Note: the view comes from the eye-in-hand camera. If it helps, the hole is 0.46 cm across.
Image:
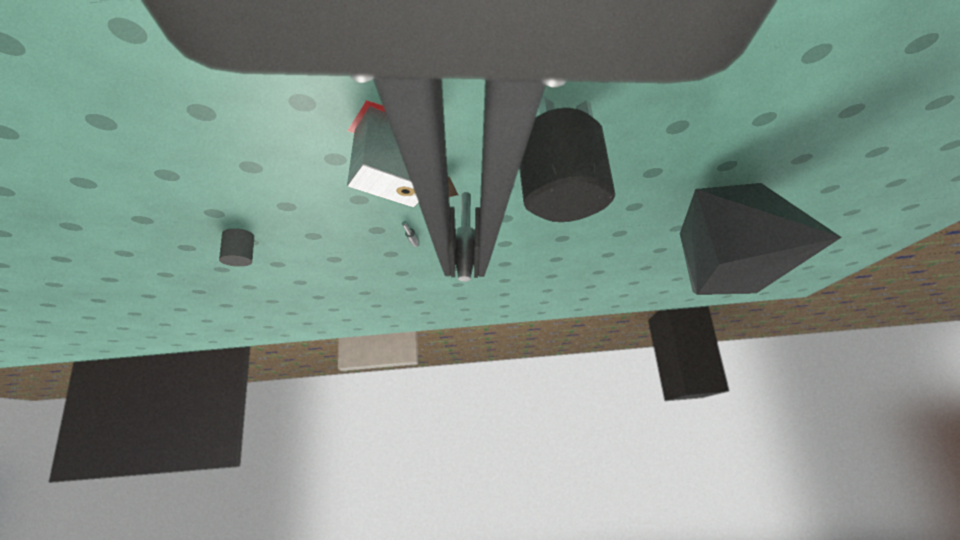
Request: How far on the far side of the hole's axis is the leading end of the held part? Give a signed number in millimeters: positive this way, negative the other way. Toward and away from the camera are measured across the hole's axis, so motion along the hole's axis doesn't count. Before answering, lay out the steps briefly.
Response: Leading end at (466, 193), hole at (405, 191)
Gap along the axis ≈ 18.4 mm
Pushed straight in, it lands at (467, 158)
Its miss has a component of 37.4 px towards the camera
Scale that way ≈ 1.21 px/mm
Offset = 37.4 / 1.21 = 30.9 mm
Answer: -30.9
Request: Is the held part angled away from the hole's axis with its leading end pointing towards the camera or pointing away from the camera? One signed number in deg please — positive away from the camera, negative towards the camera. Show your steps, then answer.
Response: If it were straight, the held part would be seen about 58° from end-on
It's seen about 58° from end-on
Its tail end leans 58 - 58 = 0°
Answer: 0
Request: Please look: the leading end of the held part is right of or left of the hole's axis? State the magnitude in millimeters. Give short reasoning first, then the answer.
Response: Leading end at (466, 193), hole at (405, 191)
Gap along the axis ≈ 18.4 mm
Pushed straight in, it lands at (467, 158)
Its miss has a component of 59.5 px right
Scale that way ≈ 2.13 px/mm
Offset = 59.5 / 2.13 = 27.9 mm
Answer: right, 27.9 mm
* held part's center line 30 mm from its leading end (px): (464, 256)
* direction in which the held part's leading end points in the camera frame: [0.01, -0.92, 0.40]
